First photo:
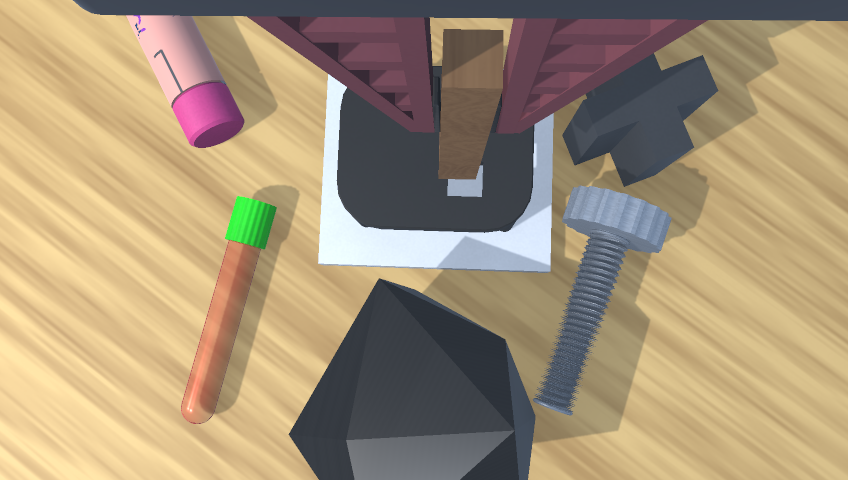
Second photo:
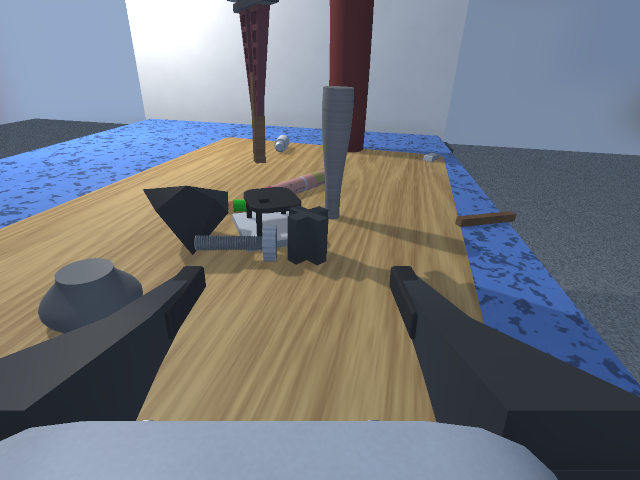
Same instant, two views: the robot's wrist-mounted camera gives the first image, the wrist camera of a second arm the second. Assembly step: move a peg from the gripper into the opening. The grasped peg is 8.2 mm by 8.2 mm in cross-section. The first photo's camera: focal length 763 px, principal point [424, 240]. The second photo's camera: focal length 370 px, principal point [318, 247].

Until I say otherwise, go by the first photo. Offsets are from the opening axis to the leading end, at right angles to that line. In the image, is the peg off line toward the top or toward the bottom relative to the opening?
Toward the bottom
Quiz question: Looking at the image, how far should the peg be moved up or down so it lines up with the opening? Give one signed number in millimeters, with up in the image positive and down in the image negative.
+2.3 mm
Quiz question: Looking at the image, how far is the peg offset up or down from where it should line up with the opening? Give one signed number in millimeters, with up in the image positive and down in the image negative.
-2.3 mm
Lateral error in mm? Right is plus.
-2.5 mm
